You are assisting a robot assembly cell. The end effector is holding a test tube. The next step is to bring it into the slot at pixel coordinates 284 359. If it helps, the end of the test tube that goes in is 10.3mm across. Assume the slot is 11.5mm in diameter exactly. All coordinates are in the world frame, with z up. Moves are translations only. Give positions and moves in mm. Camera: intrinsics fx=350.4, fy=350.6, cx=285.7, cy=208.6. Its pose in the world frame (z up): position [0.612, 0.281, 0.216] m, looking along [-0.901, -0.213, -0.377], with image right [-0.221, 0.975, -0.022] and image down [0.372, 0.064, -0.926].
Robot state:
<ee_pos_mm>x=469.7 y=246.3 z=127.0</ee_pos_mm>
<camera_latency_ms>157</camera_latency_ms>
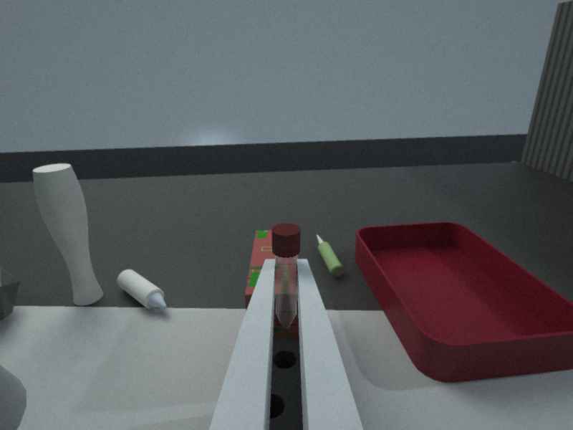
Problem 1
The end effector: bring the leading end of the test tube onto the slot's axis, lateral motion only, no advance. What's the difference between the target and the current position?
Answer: x=10.4 y=1.4 z=0.0
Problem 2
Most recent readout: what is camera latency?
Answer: 157 ms
